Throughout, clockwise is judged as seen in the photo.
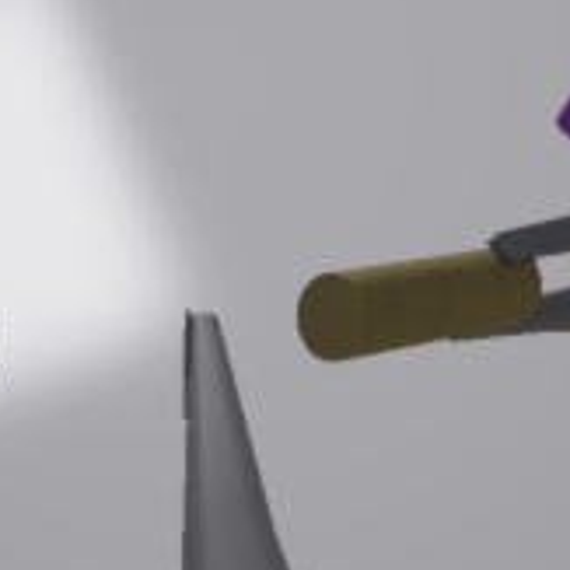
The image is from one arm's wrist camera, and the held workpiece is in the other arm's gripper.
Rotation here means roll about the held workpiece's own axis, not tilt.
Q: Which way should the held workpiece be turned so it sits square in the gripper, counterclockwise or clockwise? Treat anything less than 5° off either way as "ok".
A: Counterclockwise
